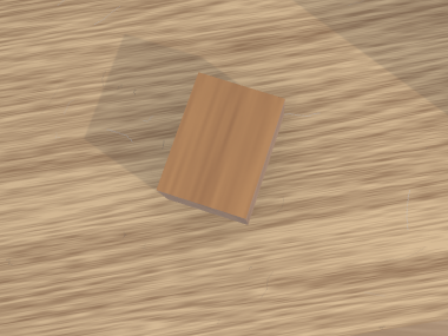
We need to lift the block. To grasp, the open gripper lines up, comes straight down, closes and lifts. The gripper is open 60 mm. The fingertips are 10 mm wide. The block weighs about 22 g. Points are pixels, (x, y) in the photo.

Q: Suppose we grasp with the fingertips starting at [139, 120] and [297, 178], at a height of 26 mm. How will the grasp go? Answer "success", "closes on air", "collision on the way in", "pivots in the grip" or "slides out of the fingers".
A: closes on air
